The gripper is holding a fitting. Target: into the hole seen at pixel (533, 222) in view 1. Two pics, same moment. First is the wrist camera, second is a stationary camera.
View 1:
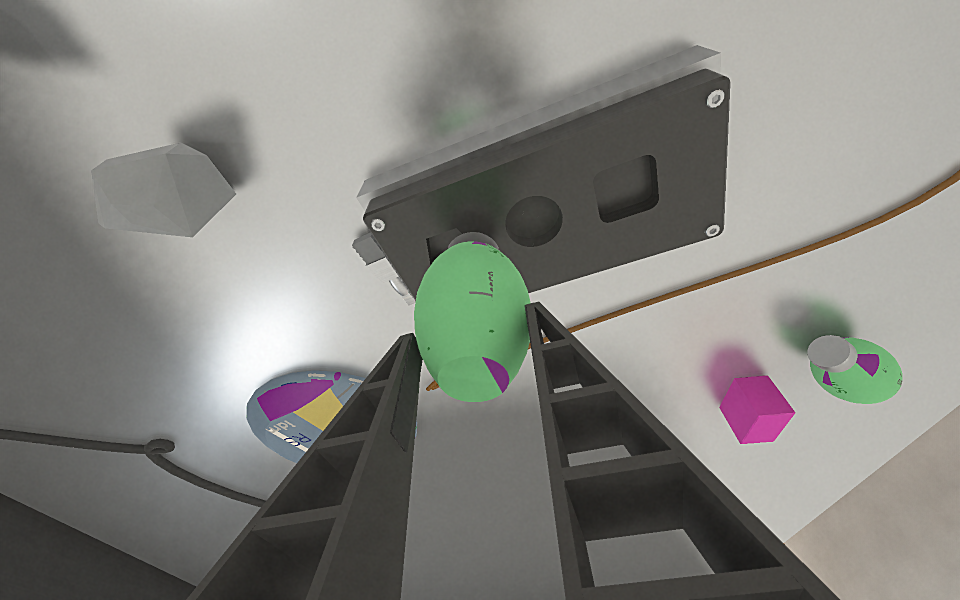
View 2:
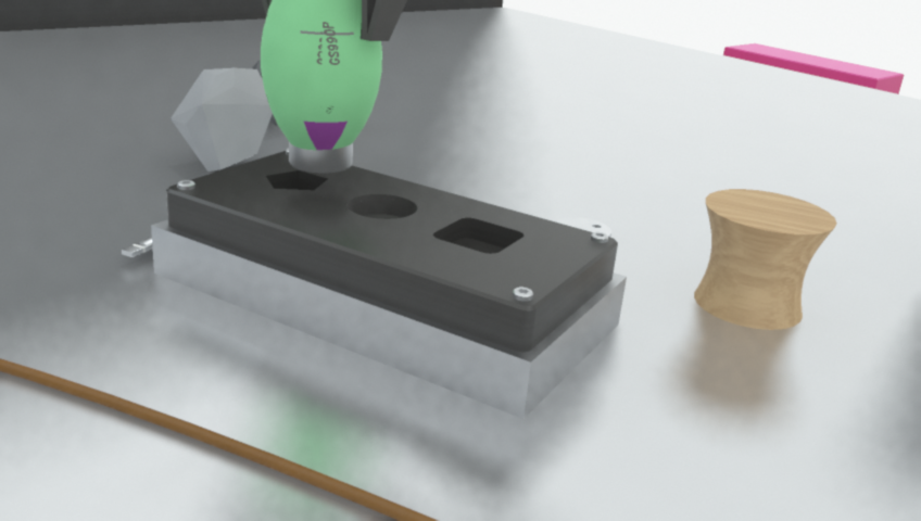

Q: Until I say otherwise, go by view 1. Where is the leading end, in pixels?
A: [473, 254]
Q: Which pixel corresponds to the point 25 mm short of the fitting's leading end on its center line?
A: [473, 294]
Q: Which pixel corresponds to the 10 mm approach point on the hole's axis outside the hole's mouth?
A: [537, 235]
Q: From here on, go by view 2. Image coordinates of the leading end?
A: [320, 163]
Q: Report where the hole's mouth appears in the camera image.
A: [382, 206]
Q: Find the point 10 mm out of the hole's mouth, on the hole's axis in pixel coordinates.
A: [383, 177]
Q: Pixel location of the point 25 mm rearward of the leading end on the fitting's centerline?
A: [321, 90]
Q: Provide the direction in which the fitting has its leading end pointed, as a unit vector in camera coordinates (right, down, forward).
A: [-0.07, 0.92, 0.39]
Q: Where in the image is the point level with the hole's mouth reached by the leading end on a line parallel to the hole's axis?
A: [320, 187]
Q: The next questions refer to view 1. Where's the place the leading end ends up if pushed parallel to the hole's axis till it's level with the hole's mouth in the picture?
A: [472, 242]
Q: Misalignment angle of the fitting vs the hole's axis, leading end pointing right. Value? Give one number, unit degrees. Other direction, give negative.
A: 1
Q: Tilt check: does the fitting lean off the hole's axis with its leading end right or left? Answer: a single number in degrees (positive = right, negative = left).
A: 1
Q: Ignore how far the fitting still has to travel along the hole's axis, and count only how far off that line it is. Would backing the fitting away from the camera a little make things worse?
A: Yes
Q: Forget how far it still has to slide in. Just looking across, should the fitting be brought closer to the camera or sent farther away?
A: closer
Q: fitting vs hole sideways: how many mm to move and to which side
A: 25.7 mm, right
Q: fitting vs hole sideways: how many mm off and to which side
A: 25.7 mm, left
